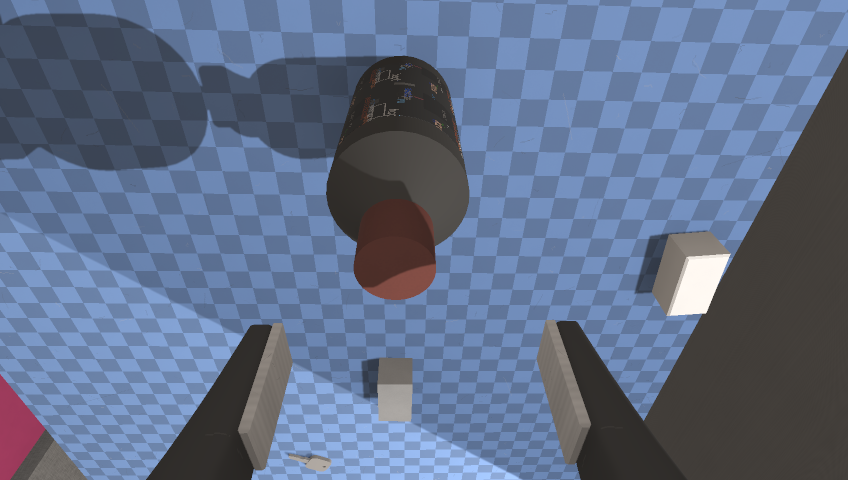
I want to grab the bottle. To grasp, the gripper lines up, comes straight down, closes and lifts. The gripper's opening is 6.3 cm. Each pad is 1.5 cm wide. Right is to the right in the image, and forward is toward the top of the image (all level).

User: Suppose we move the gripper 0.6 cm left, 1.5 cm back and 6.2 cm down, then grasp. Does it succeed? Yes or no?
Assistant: Yes
